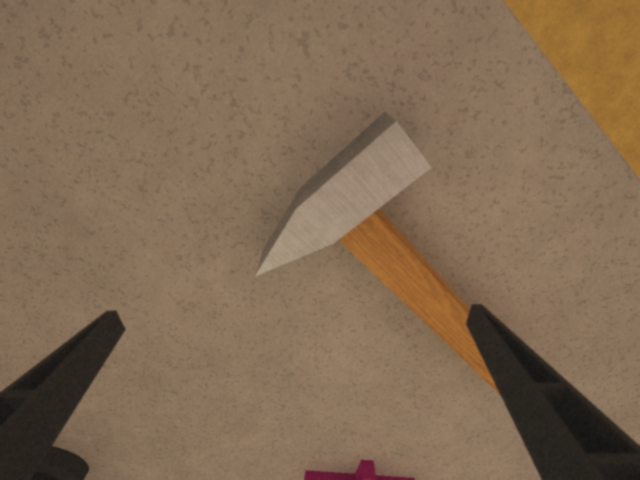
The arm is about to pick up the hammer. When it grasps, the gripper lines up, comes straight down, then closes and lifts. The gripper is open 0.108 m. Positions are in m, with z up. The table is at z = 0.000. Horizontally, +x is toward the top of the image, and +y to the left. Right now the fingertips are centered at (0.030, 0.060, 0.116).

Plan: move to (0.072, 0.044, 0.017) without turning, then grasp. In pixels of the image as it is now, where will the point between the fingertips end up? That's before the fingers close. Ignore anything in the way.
(335, 119)

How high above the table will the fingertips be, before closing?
0.017 m

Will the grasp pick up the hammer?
No.

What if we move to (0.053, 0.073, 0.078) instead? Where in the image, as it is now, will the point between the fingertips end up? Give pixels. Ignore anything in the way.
(264, 200)

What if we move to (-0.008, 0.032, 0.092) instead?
(365, 341)

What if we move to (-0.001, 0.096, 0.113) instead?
(200, 373)

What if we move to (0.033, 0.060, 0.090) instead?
(297, 262)
